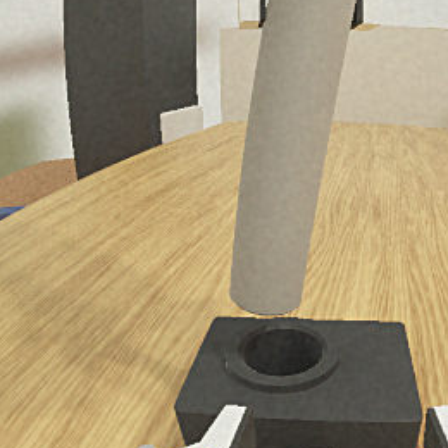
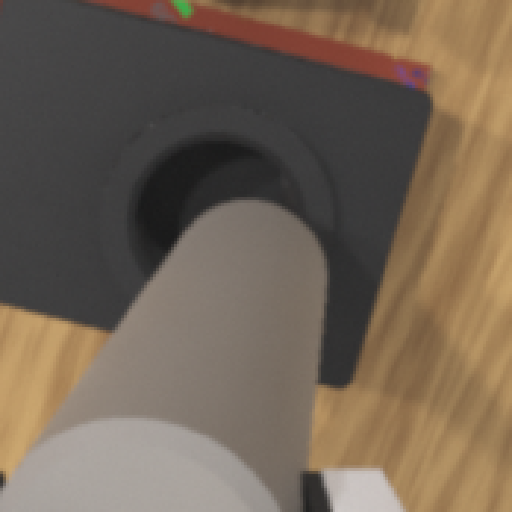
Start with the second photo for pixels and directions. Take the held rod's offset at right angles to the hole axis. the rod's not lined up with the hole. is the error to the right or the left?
to the right
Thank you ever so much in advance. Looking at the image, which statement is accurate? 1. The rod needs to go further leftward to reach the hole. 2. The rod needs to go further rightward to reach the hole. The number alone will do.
1
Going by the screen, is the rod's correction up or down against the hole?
The correction is up on the screen.
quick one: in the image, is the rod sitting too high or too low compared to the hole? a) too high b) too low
b
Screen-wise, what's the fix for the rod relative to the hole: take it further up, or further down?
Take it further up on the screen.
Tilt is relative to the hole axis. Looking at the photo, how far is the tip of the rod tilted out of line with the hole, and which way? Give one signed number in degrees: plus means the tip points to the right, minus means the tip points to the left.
9.4°
